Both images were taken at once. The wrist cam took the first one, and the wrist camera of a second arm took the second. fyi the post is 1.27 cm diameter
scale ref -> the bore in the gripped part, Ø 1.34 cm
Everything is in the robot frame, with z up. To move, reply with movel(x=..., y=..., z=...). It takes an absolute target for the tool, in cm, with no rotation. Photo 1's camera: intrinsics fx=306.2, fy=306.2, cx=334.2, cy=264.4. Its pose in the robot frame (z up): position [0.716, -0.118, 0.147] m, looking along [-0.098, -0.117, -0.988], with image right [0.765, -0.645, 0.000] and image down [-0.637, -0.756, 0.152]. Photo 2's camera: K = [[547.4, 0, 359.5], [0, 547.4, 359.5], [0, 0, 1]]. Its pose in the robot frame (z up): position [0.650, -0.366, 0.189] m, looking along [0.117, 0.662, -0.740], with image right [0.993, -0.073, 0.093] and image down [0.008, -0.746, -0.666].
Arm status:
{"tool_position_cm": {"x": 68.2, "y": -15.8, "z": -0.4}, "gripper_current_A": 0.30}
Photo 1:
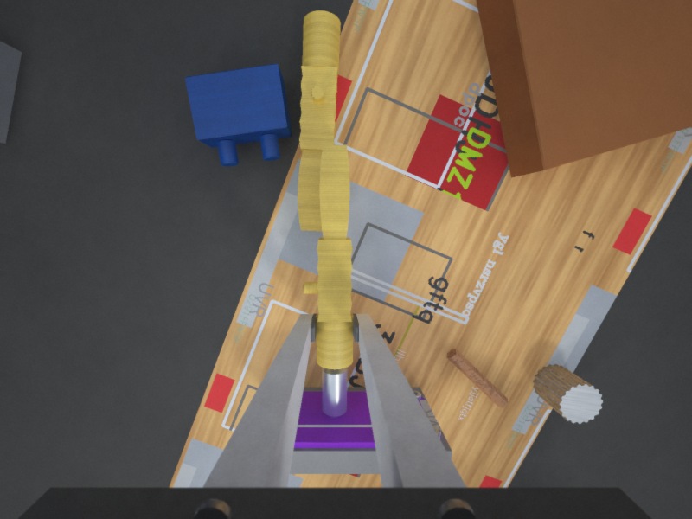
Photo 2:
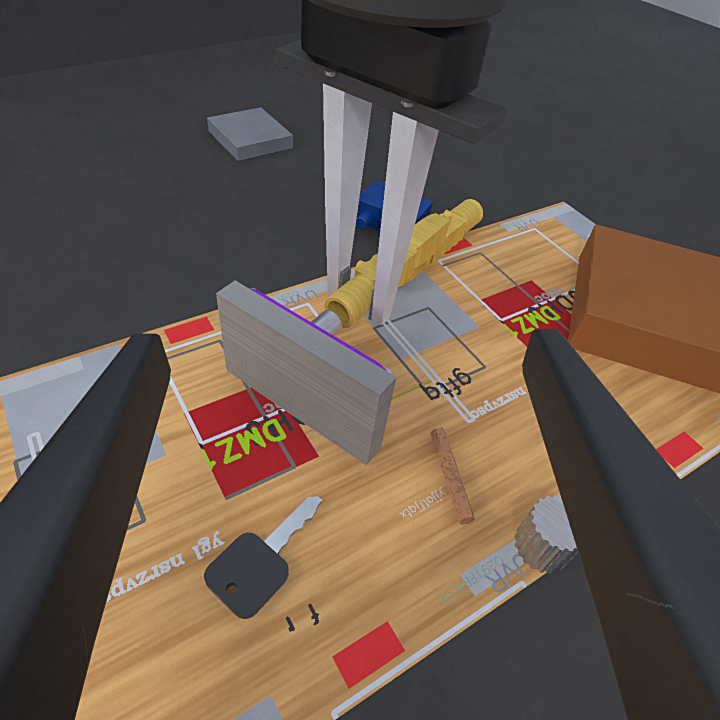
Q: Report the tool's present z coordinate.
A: -0.4 cm

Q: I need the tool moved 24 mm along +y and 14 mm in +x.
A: movel(x=69.6, y=-13.4, z=-0.4)

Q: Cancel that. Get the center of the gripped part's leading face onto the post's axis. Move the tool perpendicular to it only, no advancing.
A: movel(x=68.2, y=-15.8, z=-0.6)
